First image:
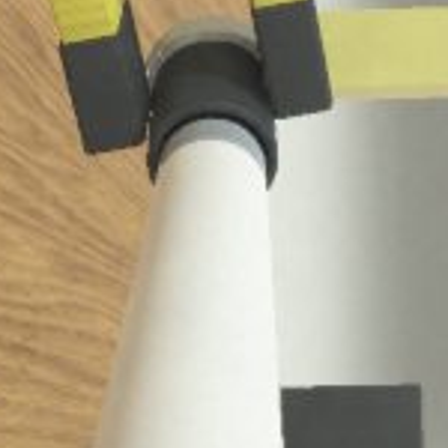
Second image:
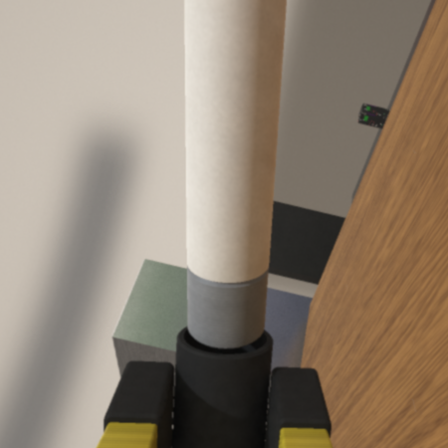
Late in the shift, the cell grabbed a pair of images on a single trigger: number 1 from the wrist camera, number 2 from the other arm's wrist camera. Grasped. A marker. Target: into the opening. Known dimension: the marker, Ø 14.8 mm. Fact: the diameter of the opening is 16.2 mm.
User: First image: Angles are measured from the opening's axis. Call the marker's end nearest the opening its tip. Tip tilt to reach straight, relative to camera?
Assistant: 14.4° toward the camera.
